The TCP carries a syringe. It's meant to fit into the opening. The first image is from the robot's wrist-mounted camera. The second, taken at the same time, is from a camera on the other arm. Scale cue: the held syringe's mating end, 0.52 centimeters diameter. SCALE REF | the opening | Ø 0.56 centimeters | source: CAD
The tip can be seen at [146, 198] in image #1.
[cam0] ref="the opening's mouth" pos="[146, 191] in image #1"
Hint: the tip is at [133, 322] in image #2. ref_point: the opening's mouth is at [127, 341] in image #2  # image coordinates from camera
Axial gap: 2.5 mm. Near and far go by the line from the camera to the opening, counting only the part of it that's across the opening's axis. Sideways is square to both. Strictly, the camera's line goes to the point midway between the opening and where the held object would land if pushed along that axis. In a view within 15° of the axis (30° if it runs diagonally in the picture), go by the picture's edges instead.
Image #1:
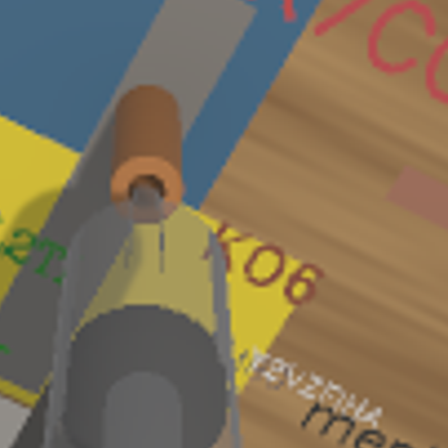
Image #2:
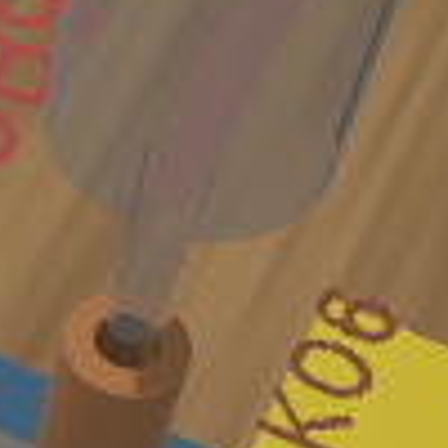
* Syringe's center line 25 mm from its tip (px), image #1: [145, 277]
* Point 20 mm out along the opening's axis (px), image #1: [145, 252]
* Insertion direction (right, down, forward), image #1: [0.02, -0.42, 0.91]
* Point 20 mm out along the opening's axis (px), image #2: [173, 184]
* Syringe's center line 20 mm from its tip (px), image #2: [180, 162]
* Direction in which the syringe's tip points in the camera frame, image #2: [0.01, 0.60, 0.80]
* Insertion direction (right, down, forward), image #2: [0.01, 0.60, 0.80]
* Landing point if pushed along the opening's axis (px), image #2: [127, 341]
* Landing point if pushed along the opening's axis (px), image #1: [146, 191]
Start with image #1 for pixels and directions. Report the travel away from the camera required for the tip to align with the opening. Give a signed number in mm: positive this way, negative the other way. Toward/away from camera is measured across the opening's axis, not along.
0.0
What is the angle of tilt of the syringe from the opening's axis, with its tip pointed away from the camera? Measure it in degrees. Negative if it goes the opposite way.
0
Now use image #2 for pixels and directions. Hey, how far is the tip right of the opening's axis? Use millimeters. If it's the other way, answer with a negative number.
0.0
